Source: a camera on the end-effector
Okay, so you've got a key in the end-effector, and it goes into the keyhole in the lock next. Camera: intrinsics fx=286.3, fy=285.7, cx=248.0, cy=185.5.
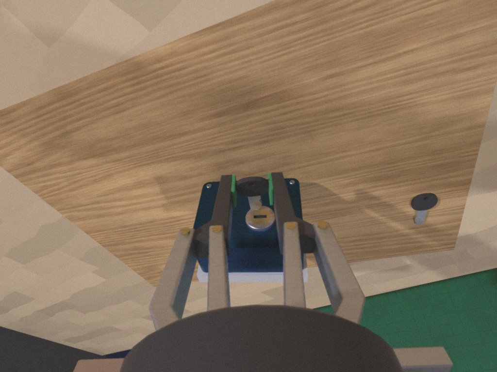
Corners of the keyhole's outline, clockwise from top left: [253, 215], [266, 214], [266, 217], [253, 218]
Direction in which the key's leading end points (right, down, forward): [0.11, 0.48, 0.87]
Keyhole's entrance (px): [260, 216]
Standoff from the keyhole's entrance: 0.4 mm
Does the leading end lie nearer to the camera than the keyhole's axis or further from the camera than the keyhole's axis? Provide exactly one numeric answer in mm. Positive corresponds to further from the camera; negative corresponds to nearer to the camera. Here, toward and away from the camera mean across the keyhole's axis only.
+7.2
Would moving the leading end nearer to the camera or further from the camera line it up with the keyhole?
Nearer
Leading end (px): [256, 208]
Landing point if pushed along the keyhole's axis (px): [257, 209]
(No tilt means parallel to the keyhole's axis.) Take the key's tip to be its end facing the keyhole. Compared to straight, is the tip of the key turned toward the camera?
No
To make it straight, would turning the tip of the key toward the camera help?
Yes
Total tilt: 16.1°
